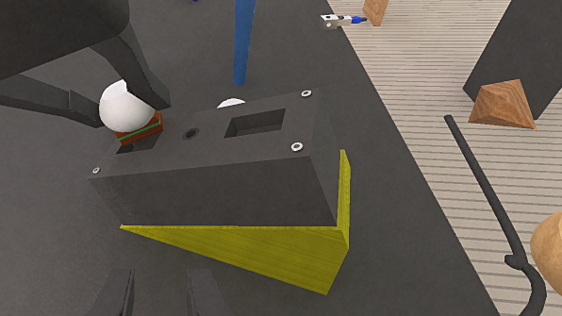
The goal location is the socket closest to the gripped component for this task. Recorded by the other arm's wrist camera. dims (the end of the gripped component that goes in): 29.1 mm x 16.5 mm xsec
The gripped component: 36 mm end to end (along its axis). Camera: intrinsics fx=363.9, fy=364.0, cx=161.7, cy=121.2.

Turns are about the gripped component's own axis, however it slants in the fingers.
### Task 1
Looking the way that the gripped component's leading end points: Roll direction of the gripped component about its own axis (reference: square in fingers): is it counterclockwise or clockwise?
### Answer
Counterclockwise

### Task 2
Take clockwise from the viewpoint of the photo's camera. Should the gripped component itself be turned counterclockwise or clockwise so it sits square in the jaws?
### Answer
Clockwise

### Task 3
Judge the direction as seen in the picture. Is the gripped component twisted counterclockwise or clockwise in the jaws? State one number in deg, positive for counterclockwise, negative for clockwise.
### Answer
12

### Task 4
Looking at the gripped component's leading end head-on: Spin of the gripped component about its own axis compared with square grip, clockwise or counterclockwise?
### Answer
Clockwise
